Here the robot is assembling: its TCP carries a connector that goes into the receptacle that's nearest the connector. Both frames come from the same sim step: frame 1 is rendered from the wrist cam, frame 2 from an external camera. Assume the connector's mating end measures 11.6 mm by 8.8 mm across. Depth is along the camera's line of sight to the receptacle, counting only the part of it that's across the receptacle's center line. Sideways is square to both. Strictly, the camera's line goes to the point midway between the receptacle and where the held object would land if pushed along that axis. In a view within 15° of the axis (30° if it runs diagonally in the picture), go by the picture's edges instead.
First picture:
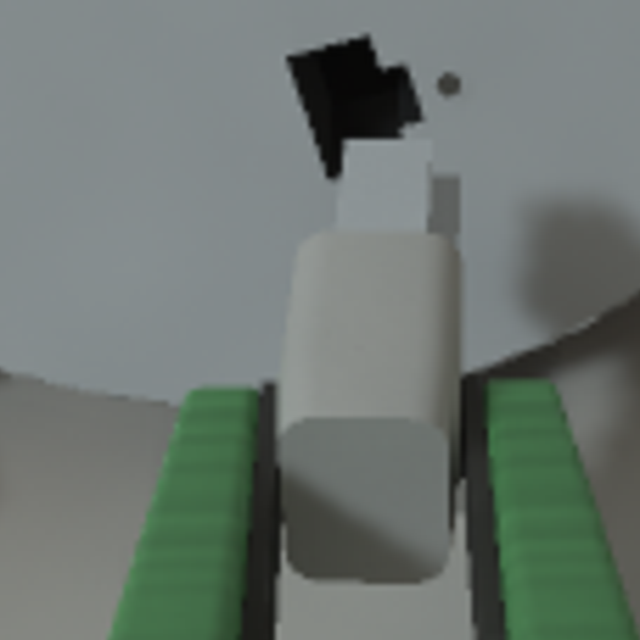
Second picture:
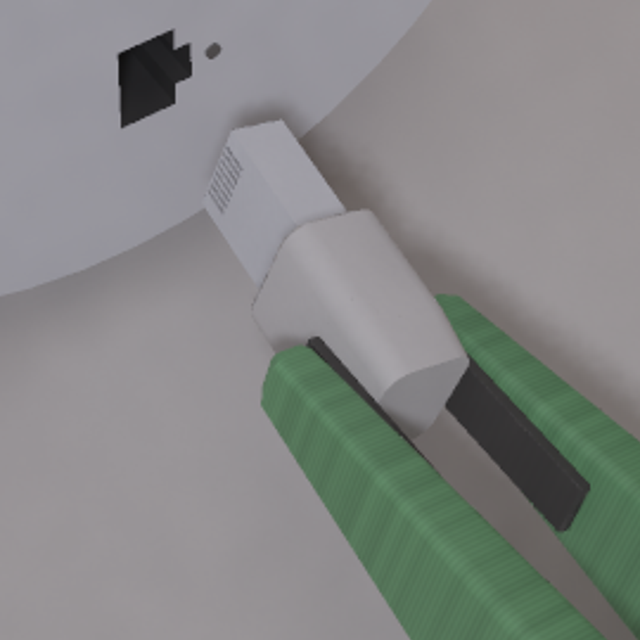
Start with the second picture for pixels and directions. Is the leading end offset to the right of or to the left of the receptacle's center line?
right
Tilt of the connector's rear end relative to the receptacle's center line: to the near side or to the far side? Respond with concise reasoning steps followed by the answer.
If it were straight, the connector would be seen about 57° from end-on
It's seen about 60° from end-on
Its rear end leans 60 - 57 = 3° to the far side, so its leading end points to the near side
So: far side
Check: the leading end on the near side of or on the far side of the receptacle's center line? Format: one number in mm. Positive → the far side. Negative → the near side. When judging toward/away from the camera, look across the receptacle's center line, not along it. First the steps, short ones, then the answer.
The second picture: leading end at (240,160), receptacle at (147,79)
The first picture: leading end at (390,199), receptacle at (348,109)
Let g be the gap along the axis, d the offset away from the second picture's camera, and s the offset to the right in the second picture
s ≈ 2.0 mm
In the second picture it looks 13.3 mm out along the axis: 0.8 g + 0.59 d = 13.3
In the first picture it looks 3.5 mm across the axis (right is positive): 0.7 d + 0.71 s = 3.5
Solving: g = 14.4 mm, d = 3.0 mm
So: 3.0
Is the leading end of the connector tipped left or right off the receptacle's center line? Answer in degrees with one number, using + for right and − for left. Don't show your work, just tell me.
6
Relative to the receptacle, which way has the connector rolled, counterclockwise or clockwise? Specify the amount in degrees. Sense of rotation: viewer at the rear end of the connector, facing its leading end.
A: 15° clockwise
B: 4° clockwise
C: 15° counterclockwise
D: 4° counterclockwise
A
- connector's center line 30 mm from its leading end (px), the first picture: (369,452)
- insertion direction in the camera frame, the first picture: [-0.01, -0.51, 0.86]
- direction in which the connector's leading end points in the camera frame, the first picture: [0.04, -0.59, 0.80]
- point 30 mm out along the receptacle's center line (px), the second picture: (298,257)
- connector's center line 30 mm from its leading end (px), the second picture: (384,370)
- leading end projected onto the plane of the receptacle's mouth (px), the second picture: (170,79)
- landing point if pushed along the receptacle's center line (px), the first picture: (389,118)
